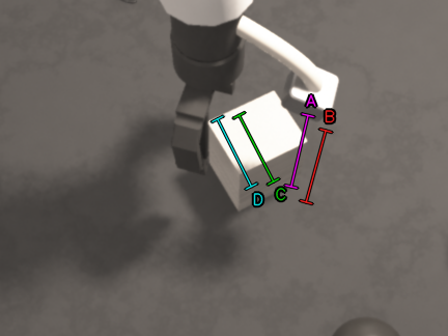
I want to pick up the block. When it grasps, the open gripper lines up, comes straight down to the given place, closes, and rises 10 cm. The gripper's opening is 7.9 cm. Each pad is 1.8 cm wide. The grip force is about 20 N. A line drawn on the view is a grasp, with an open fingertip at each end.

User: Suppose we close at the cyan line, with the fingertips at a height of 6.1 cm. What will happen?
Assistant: It's held firmly, and lifts cleanly.
